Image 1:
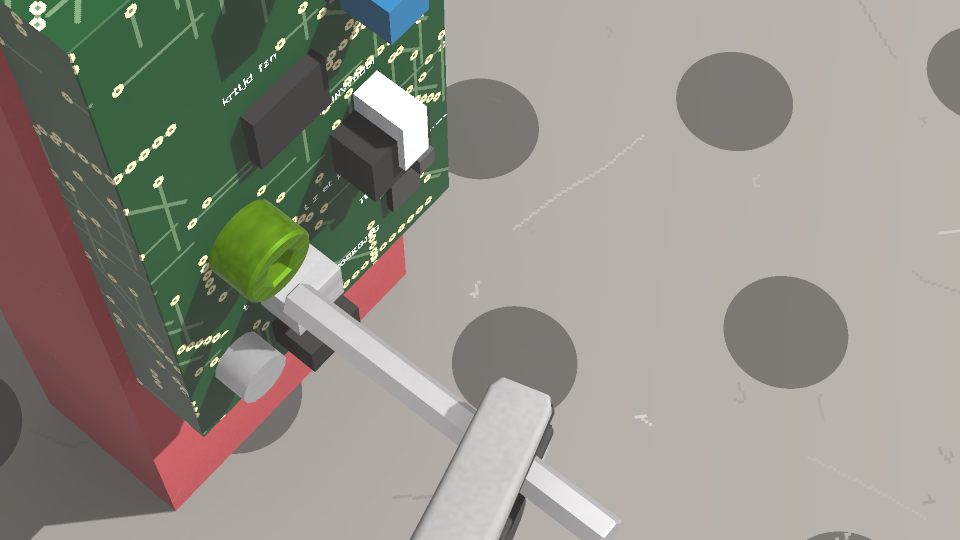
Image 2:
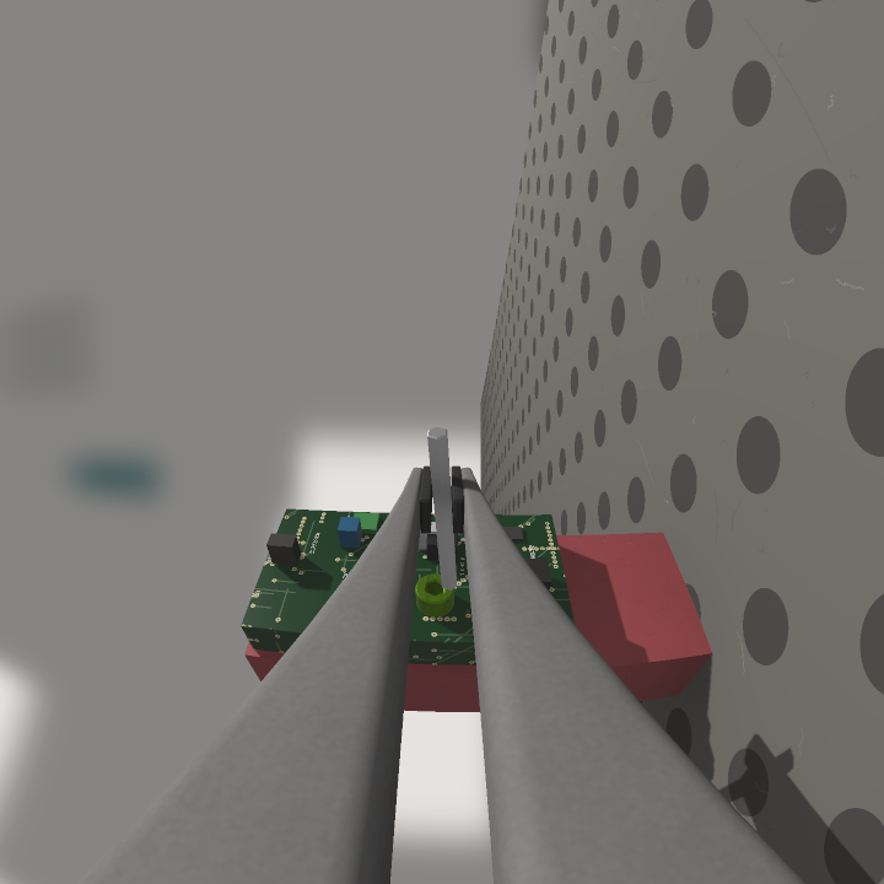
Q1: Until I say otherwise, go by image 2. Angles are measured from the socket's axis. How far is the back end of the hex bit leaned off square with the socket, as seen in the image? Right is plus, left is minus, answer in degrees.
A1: -4°
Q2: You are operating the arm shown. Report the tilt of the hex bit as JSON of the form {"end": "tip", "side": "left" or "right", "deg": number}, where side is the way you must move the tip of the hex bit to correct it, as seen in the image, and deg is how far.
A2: {"end": "tip", "side": "left", "deg": 4}
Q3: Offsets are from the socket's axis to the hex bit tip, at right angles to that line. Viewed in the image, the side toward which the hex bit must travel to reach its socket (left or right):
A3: Left
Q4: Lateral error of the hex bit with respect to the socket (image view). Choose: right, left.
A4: Right
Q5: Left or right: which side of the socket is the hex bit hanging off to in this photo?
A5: right
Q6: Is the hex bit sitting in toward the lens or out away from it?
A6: in
